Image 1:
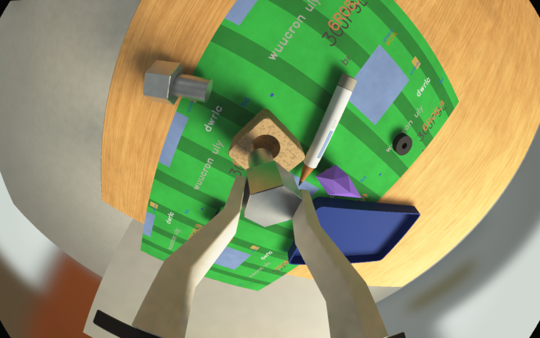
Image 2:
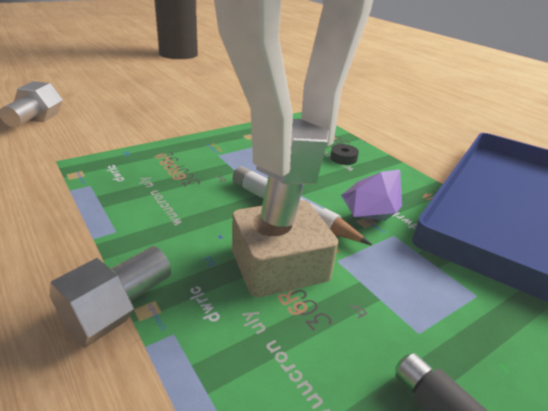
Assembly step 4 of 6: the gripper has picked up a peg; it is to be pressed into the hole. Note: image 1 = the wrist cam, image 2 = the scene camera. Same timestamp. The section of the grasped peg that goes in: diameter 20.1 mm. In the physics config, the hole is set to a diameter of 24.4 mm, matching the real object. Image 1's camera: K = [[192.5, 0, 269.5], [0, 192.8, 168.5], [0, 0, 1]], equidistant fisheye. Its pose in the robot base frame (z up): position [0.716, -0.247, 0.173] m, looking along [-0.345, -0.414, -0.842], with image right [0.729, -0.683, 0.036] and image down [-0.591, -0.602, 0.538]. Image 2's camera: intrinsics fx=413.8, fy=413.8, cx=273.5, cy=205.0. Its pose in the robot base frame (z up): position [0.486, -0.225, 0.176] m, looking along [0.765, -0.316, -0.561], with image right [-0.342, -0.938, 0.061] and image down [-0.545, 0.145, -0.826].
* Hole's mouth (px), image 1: [265, 148]
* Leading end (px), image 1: [260, 158]
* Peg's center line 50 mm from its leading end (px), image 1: [272, 204]
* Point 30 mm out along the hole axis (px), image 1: [266, 167]
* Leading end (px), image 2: [277, 217]
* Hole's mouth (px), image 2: [272, 223]
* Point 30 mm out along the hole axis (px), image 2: [275, 180]
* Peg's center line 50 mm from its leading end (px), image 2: [296, 134]
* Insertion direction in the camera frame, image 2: [-0.06, 0.83, 0.56]
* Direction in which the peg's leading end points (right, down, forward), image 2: [-0.19, 0.87, 0.46]
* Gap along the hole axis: 9.5 mm
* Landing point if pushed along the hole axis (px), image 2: [276, 230]
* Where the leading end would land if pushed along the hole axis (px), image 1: [260, 153]
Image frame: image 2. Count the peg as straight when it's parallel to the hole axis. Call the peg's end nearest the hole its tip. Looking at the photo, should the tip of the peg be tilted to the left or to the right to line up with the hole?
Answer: To the right.
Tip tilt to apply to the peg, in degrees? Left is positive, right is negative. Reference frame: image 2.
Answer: -7°
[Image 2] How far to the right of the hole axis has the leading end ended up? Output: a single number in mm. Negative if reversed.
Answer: 3.0
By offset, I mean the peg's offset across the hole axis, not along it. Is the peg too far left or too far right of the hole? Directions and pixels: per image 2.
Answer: right
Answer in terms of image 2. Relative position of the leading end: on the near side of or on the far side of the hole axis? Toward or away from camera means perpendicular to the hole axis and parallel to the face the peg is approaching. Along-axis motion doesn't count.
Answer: Near side
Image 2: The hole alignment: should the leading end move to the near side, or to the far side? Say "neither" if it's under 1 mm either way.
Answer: Far side
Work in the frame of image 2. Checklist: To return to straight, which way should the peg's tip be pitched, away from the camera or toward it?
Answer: The tip should be pitched 7° away from the camera.
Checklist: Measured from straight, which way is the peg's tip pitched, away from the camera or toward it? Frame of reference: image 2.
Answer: The tip is pitched 7° toward the camera.
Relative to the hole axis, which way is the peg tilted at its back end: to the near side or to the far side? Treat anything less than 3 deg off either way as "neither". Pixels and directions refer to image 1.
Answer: Far side
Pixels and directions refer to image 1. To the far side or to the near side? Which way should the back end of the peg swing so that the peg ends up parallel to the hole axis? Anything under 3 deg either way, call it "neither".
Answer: Near side
